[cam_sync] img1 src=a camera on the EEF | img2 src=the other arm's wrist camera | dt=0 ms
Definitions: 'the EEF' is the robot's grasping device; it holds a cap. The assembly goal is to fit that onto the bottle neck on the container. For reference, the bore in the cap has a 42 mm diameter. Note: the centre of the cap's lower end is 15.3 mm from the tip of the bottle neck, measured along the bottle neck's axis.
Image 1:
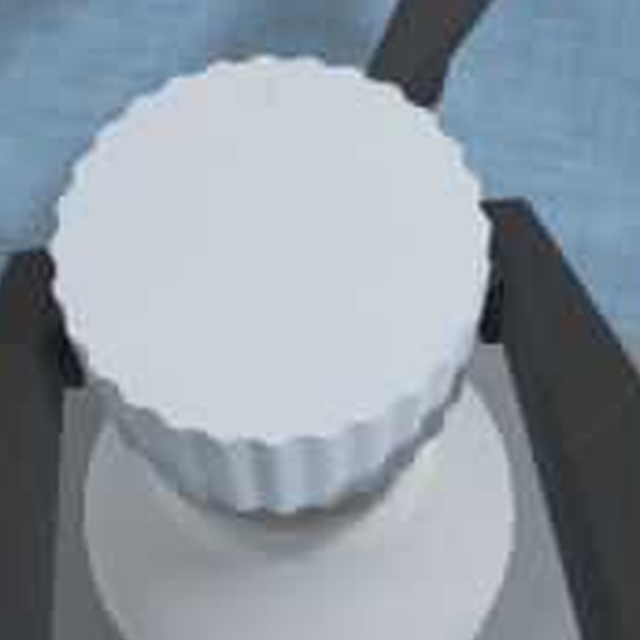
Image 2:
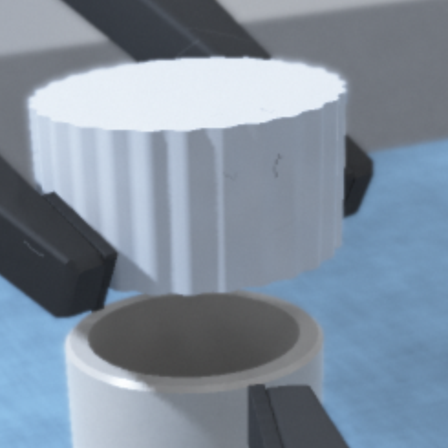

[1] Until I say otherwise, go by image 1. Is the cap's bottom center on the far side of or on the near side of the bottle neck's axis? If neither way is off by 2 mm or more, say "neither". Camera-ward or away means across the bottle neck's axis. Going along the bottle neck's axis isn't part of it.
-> neither

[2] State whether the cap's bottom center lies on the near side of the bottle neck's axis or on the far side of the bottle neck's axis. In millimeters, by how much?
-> 0.0 mm

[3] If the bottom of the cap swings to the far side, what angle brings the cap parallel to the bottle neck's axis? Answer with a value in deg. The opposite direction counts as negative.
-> 0

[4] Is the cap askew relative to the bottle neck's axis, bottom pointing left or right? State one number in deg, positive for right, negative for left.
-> 0
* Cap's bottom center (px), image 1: (279, 327)
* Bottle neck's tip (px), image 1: (284, 377)
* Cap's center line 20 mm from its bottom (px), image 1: (270, 248)
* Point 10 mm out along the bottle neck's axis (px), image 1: (281, 345)
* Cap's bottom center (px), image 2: (190, 240)
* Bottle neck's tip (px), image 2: (193, 332)
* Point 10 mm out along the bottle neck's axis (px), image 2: (191, 273)
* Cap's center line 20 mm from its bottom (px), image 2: (186, 109)
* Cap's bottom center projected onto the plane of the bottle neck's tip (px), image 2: (192, 332)
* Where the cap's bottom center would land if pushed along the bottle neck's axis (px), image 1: (284, 377)
